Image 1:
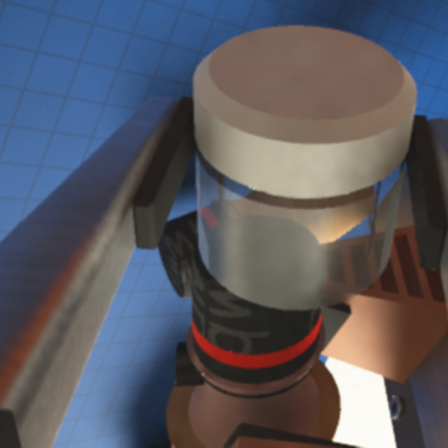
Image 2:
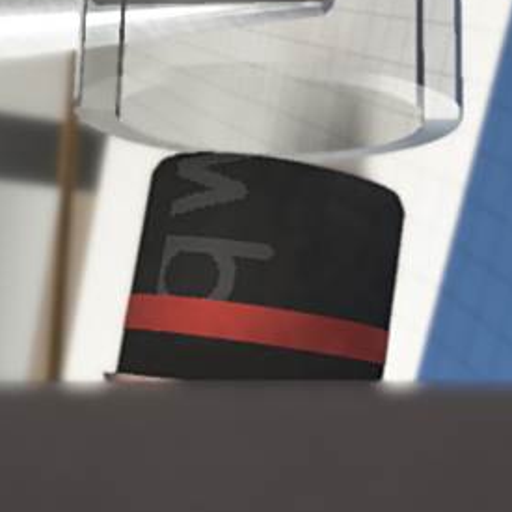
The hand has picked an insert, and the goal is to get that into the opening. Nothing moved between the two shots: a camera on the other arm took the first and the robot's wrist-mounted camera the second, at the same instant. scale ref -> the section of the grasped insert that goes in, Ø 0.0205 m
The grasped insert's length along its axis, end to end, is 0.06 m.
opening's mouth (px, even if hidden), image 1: [296, 233]
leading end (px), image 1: [258, 251]
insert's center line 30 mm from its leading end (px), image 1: [255, 394]
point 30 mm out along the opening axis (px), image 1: [287, 361]
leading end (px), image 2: [281, 183]
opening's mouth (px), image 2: [271, 120]
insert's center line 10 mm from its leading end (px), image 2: [261, 307]
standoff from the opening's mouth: 3.8 mm
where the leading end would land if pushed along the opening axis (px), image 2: [282, 137]
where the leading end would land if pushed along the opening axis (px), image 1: [259, 233]

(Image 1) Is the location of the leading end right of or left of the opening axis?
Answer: left

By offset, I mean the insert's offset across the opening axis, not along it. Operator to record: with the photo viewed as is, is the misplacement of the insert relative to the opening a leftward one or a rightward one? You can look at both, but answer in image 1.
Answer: Leftward

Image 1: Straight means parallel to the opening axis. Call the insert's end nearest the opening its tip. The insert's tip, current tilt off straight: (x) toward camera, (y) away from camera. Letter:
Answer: y

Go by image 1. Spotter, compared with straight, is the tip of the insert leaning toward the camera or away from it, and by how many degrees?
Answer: Away from the camera, 7.5°

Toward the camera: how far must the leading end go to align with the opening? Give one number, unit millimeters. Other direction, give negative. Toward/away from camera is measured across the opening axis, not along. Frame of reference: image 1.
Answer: -0.1
